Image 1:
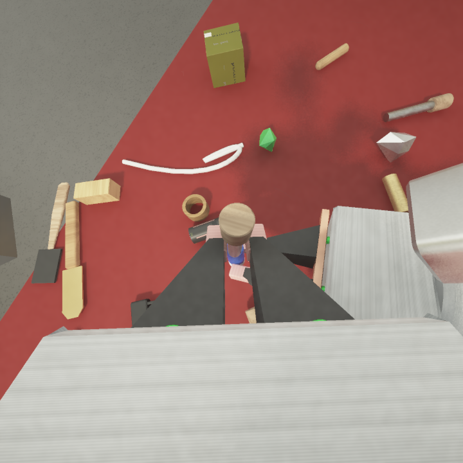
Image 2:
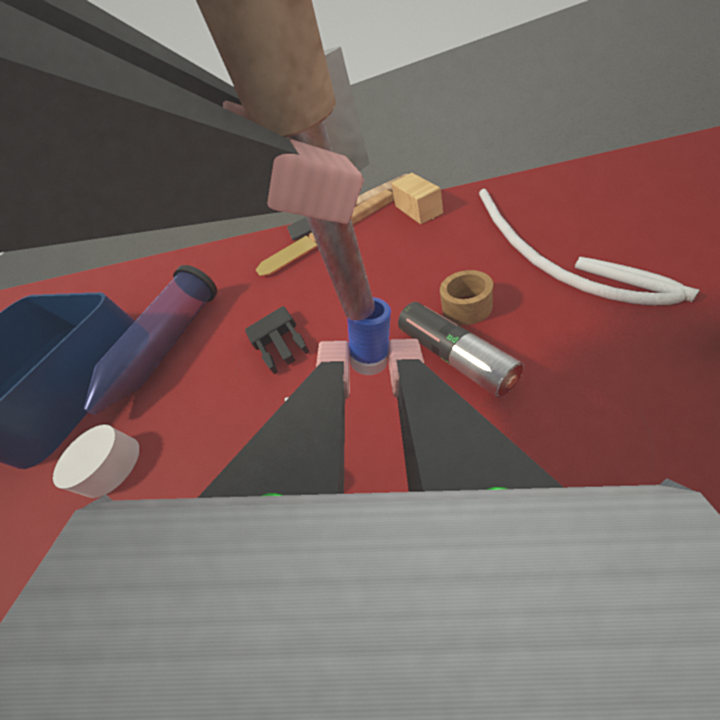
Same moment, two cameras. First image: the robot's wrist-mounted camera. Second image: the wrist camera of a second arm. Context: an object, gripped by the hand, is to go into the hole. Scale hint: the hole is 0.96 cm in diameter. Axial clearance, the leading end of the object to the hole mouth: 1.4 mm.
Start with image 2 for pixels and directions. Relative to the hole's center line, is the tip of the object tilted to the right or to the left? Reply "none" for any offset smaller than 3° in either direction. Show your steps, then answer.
Tip at [359, 308]
50 mm back along its center line: [294, 114]
If it were straight, that would be at [354, 91]
The difference has a component of 57.4 px to the left
At about 5.63 px/mm, that's 57.4 / 5.63 = 10.2 mm
Its back end leans asin(10.2 / 50) = 12° that way, so its tip points to the right
Answer: right
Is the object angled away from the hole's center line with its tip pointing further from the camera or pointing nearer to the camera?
further
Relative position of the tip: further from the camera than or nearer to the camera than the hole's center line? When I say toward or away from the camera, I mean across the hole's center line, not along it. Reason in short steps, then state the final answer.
Image 2: tip at [359, 308], hole at [368, 309]
Image 1: tip at [234, 250], hole at [234, 247]
Let g be the gap along the axis, d the offset away from image 2's camera, and s the offset to the right in image 2
s ≈ -2.9 mm
In image 2 it looks 0.3 mm out along the axis: 0.78 g + 0.62 d + 0.01 s = 0.3
In image 1 it looks -0.3 mm across the axis (right is positive): -0.88 d + 0.47 s = -0.3
Solving: g = 1.4 mm, d = -1.2 mm
Answer: nearer
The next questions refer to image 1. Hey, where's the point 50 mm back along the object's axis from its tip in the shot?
[236, 231]
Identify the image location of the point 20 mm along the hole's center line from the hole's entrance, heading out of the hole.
[232, 234]
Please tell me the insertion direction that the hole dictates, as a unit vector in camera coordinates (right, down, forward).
[0.09, 0.51, 0.86]
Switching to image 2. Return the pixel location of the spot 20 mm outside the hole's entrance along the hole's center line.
[369, 248]
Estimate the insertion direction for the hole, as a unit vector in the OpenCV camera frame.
[0.02, 0.68, 0.74]
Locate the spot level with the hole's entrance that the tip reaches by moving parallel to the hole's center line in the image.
[359, 312]
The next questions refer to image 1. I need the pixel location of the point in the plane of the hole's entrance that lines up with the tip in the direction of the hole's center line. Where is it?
[234, 251]
